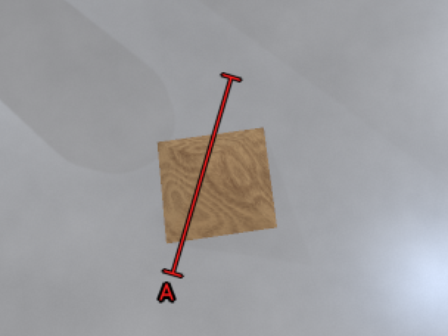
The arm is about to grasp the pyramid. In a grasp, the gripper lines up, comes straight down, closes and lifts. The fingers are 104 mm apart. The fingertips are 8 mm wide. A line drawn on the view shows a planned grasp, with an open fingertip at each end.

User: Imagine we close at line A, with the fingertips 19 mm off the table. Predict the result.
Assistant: It slips out of the fingers as they lift.
